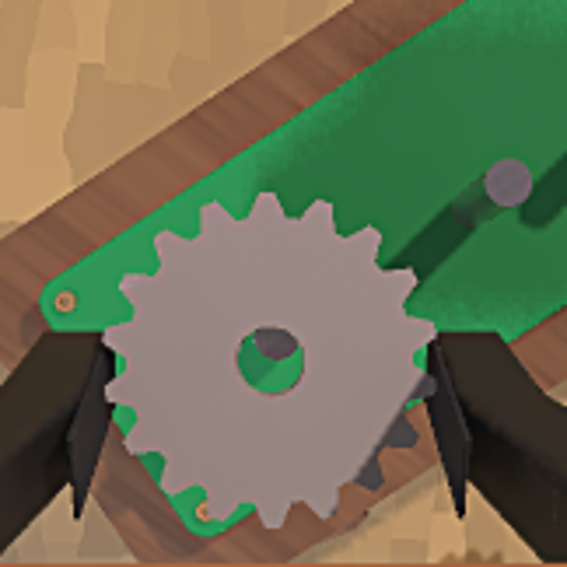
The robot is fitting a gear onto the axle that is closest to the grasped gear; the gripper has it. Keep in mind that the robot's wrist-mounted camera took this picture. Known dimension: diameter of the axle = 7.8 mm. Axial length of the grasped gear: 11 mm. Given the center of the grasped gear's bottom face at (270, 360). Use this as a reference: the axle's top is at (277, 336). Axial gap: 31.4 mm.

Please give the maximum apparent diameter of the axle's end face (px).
47 px
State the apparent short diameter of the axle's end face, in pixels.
46 px
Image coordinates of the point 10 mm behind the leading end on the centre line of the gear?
(269, 361)
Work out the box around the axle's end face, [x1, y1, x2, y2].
[254, 313, 300, 360]
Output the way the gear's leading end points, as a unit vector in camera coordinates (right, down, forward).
[0.00, -0.05, 1.00]
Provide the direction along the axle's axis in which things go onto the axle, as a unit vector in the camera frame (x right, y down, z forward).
[0.00, -0.05, 1.00]
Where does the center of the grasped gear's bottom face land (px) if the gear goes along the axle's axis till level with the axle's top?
(271, 356)
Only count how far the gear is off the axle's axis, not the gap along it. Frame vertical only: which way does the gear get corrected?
Toward the top
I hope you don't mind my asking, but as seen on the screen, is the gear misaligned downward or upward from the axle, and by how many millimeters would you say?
Downward, 3 mm
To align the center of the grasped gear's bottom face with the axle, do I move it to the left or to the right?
right
